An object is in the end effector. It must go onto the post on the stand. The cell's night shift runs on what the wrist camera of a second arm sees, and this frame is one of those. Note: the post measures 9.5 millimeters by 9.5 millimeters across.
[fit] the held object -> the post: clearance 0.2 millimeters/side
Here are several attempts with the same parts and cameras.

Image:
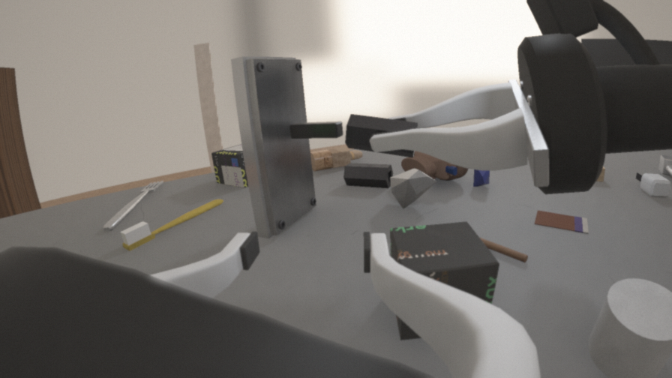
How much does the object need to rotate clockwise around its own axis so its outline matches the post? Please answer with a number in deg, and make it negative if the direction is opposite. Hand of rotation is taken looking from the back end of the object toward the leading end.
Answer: 2
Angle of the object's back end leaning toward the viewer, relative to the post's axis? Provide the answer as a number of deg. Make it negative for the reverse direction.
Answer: -12
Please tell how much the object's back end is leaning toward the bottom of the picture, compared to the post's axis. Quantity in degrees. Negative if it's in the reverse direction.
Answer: 8
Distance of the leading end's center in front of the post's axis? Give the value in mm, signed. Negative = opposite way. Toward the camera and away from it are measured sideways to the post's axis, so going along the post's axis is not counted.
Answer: 1.2
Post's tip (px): (340, 129)
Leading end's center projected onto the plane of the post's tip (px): (339, 131)

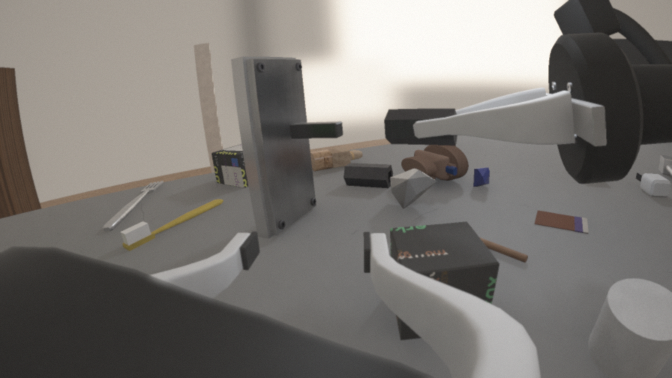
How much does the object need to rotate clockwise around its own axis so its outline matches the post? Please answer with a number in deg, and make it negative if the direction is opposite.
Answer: 0
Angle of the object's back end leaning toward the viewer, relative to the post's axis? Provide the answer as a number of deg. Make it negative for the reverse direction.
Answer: 2
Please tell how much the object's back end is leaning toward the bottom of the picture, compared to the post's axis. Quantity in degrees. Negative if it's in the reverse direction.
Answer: 0
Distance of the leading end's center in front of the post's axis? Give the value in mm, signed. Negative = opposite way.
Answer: -8.4
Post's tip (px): (340, 129)
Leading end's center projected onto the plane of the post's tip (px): (345, 127)

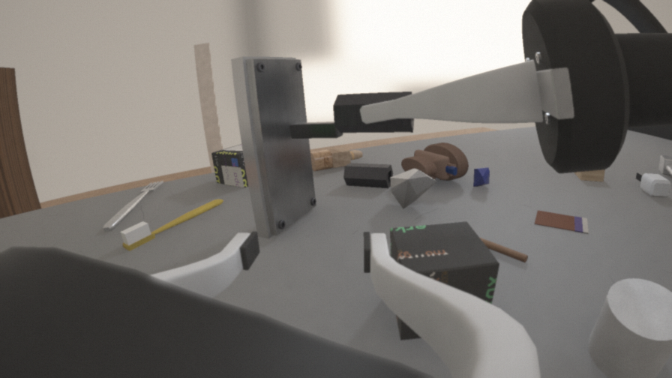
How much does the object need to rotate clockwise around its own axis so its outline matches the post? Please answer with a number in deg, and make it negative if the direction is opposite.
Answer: 0
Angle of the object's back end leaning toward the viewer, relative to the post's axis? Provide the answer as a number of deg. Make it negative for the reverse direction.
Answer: -8
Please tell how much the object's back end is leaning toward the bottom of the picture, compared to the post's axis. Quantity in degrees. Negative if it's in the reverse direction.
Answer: 0
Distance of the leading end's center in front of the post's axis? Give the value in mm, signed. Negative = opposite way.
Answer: 19.8
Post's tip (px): (340, 129)
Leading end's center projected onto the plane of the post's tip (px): (324, 114)

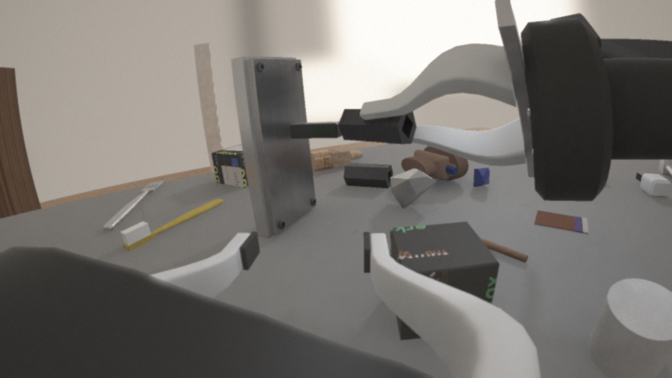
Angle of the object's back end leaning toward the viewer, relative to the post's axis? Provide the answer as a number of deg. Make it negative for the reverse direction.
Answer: 15
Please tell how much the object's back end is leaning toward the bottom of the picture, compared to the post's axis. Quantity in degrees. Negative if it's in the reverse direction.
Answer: 2
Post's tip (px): (340, 129)
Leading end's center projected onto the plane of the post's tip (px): (340, 124)

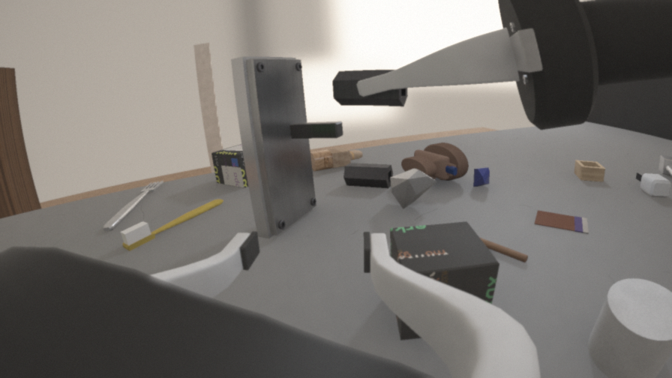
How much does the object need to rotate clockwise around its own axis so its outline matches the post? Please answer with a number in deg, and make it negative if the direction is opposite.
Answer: 3
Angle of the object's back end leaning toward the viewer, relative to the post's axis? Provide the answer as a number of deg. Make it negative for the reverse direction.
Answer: 1
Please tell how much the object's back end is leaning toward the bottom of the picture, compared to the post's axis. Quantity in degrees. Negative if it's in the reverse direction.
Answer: 3
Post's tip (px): (340, 129)
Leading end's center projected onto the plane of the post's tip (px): (338, 88)

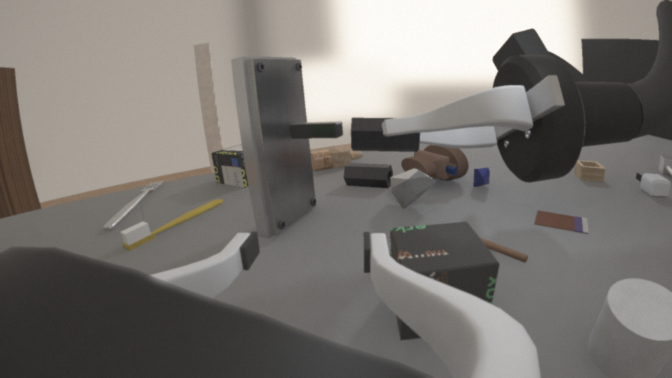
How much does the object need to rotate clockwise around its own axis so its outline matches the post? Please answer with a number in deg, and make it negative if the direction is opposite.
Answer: 9
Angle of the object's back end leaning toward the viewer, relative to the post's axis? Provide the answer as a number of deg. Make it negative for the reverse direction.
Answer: -19
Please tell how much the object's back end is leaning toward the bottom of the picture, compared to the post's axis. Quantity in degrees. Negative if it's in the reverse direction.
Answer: 1
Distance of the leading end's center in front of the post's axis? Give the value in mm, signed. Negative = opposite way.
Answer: -0.5
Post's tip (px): (340, 129)
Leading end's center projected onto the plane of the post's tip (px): (340, 134)

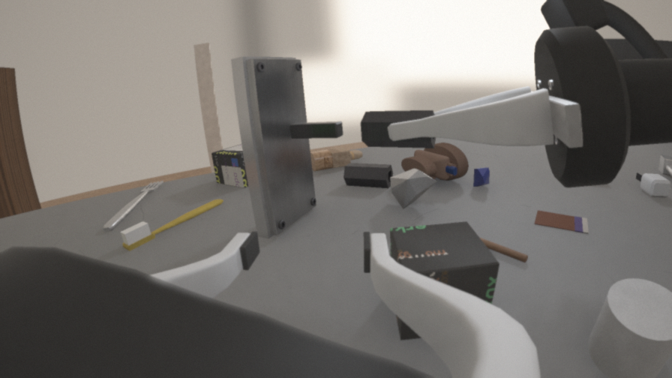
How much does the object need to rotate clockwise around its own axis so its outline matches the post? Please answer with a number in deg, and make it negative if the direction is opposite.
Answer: 0
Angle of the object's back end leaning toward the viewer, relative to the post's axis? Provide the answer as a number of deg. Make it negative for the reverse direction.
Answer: 0
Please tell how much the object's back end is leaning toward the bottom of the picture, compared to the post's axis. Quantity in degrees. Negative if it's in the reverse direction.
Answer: 0
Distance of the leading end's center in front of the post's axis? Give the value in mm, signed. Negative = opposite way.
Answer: 0.0
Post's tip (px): (340, 129)
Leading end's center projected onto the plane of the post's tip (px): (340, 129)

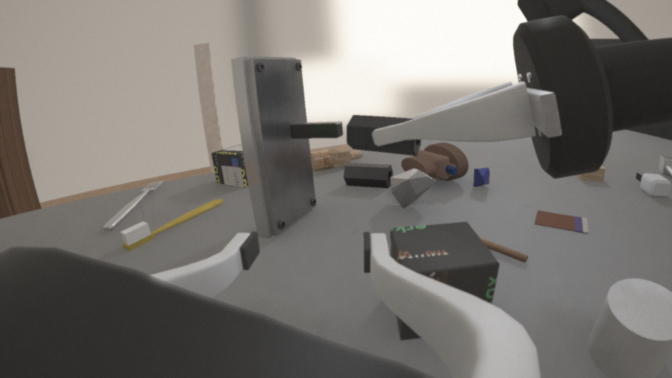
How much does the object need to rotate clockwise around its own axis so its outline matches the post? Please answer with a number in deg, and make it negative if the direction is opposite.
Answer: 0
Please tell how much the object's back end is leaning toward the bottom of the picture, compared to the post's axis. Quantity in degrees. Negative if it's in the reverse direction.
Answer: 4
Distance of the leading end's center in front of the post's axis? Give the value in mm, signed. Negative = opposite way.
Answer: -0.1
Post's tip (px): (340, 129)
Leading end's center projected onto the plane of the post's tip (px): (340, 132)
